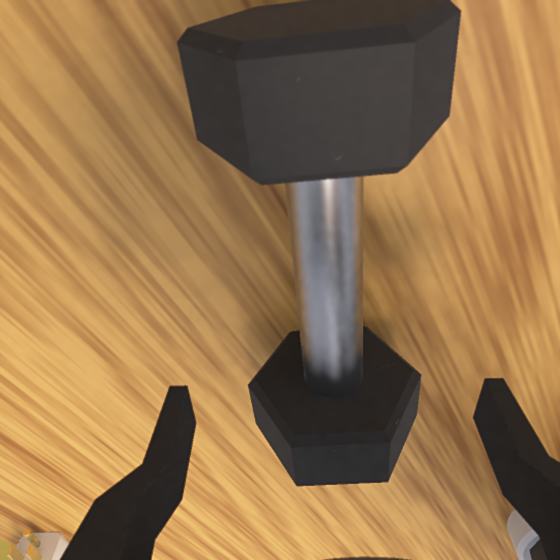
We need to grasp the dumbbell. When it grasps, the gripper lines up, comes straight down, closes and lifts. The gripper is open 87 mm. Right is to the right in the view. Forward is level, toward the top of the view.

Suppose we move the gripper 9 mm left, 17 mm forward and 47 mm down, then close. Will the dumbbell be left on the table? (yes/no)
no

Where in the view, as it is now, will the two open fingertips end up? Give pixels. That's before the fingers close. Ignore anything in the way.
(181, 271) and (421, 263)

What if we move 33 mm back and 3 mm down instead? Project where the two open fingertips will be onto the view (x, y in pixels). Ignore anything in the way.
(203, 459) and (452, 455)
